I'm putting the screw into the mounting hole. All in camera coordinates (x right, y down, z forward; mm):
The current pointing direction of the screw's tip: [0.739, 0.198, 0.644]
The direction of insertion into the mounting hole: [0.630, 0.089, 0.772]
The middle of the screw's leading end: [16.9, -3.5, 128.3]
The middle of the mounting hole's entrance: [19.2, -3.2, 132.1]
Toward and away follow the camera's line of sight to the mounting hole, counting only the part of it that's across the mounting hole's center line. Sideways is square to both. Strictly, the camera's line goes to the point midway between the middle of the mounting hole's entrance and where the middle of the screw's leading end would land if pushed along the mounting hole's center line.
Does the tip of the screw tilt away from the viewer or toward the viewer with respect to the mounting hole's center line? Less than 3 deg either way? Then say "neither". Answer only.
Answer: Toward

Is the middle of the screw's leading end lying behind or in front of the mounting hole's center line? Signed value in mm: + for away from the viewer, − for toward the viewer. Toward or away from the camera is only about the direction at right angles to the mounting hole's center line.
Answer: -0.6

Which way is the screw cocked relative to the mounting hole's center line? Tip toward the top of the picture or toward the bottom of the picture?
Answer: Down
